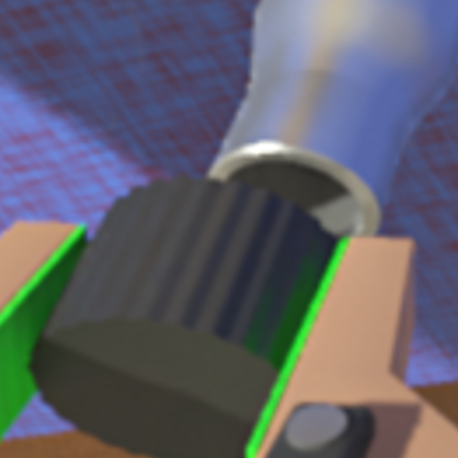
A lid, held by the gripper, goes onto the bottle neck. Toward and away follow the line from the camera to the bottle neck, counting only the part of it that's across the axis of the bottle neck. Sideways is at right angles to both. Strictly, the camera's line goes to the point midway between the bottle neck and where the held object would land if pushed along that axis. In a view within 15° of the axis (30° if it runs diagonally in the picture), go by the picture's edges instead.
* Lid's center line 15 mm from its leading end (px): (174, 386)

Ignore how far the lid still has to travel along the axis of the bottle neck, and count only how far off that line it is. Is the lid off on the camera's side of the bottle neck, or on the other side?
the camera's side
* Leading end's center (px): (228, 256)
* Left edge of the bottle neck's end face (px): (210, 180)
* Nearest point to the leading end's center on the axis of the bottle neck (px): (259, 289)
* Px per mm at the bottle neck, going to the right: 8.4
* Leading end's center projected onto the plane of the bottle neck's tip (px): (264, 175)
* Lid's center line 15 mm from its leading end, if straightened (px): (172, 384)

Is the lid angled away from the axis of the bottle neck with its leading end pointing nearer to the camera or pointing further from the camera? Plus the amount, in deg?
Nearer, 1°

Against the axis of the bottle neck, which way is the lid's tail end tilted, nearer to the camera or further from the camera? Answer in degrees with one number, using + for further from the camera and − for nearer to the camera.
+1
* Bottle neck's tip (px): (292, 207)
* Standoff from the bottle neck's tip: 11.4 mm
